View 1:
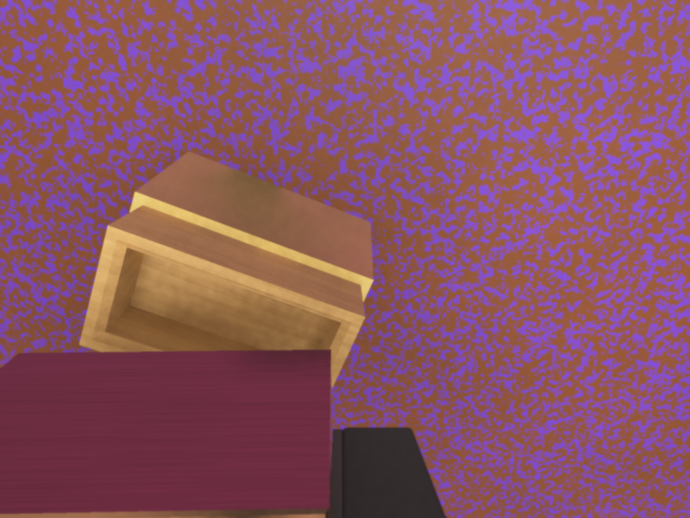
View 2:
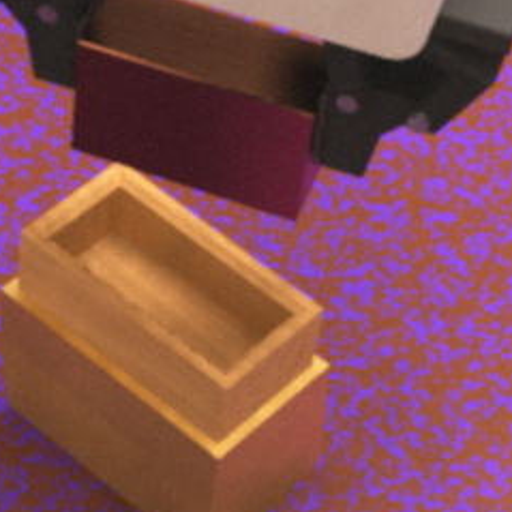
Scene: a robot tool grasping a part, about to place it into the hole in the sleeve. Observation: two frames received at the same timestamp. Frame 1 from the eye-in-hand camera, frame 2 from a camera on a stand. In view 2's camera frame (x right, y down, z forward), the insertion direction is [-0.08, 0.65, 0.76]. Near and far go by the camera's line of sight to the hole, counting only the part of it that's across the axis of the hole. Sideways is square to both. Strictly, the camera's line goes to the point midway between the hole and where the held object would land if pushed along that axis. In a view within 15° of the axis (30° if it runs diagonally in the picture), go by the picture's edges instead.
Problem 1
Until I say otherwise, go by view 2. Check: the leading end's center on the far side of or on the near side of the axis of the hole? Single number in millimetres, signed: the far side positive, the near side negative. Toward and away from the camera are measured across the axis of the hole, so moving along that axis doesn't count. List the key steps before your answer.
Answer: View 2: leading end at (198, 153), hole at (170, 270)
View 1: leading end at (184, 403), hole at (221, 331)
Let g be the gap along the axis, d the offset away from view 2's camera, and s the offset to the right in view 2
s ≈ 3.1 mm
In view 2 it looks 26.3 mm out along the axis: 0.66 g + 0.75 d = 26.3
In view 1 it looks 14.0 mm out along the axis: 0.52 g - 0.63 d - 0.57 s = 14.0
Solving: g = 35.2 mm, d = 4.1 mm
Final answer: 4.1

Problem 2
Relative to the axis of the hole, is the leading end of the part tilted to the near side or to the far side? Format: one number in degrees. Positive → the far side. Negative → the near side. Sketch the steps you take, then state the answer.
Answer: If it were straight, the part would be seen about 44° from end-on
It's seen about 44° from end-on
Its tail end leans 44 - 44 = 0°
Final answer: 0

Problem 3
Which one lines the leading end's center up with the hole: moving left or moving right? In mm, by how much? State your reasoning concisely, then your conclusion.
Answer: Leading end at (198, 153), hole at (170, 270)
Gap along the axis ≈ 35.0 mm
Pushed straight in, it lands at (185, 258)
Its miss has a component of 13.3 px right
Scale that way ≈ 4.3 px/mm
Offset = 13.3 / 4.3 = 3.1 mm
Final answer: 3.1 mm left

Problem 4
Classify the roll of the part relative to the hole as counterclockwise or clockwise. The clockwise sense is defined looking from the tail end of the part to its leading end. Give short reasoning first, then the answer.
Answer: Across its leading end, its midline runs from (88, 118) to (311, 190)
Matched to the hole, that would run from (113, 92) to (288, 217)
So it's rolled about 22° counterclockwise
Final answer: Counterclockwise

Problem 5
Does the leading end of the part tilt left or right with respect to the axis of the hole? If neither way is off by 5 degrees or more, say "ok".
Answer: ok
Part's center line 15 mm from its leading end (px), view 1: (152, 467)
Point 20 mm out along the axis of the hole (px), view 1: (199, 377)
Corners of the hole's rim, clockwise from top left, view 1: (123, 249), (341, 326), (307, 402), (101, 335)
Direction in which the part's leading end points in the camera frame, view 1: [-0.02, -0.34, 0.94]
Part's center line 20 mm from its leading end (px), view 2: (207, 89)
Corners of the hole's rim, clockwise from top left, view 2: (48, 232), (120, 179), (295, 308), (224, 366)
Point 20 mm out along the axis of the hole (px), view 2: (177, 211)
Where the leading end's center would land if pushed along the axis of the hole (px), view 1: (227, 313)

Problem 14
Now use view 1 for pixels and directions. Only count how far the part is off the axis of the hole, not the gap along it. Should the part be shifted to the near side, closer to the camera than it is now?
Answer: No

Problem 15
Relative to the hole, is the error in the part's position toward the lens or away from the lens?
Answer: Toward the lens
